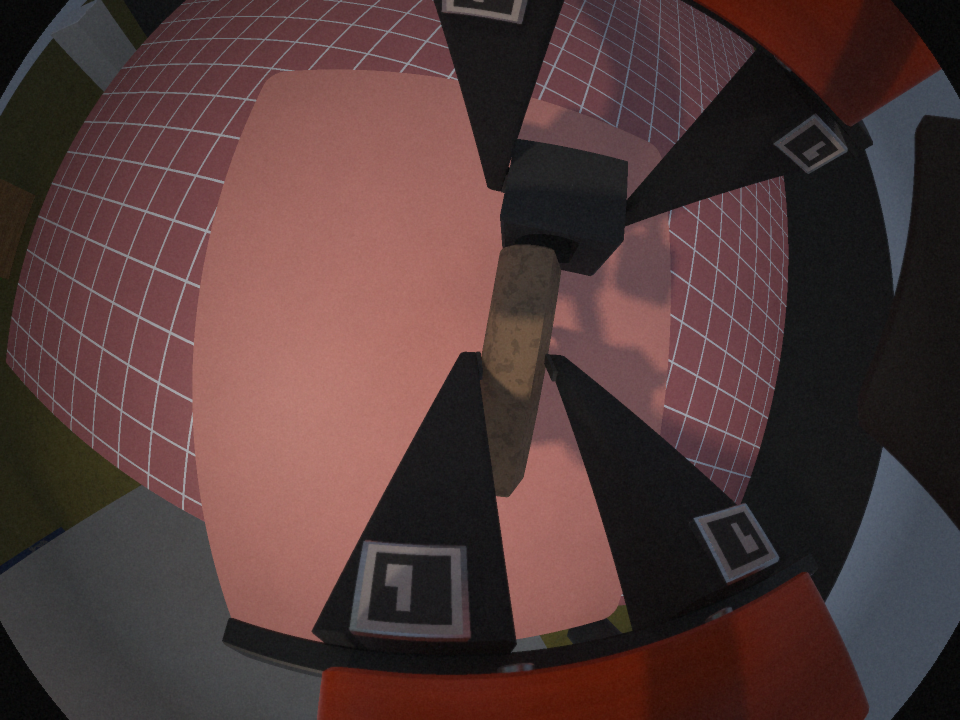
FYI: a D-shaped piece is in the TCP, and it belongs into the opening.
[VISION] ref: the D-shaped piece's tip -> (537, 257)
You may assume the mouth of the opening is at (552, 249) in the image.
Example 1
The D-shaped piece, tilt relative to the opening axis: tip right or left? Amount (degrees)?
1 degree left
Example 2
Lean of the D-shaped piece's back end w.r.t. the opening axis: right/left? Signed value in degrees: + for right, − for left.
1
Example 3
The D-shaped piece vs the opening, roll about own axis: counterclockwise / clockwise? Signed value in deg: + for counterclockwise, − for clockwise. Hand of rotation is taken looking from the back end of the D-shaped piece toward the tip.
14
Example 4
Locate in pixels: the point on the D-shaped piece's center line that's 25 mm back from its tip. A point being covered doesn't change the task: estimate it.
(528, 314)
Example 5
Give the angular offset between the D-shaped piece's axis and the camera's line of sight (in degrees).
72
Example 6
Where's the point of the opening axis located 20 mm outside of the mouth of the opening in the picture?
(545, 294)
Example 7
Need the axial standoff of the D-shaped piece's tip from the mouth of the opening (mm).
4.8
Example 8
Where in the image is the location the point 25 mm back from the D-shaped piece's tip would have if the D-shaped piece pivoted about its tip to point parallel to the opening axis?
(527, 314)
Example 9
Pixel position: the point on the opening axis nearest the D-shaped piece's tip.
(550, 260)
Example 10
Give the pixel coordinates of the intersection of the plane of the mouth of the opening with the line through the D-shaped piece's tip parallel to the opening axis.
(538, 247)
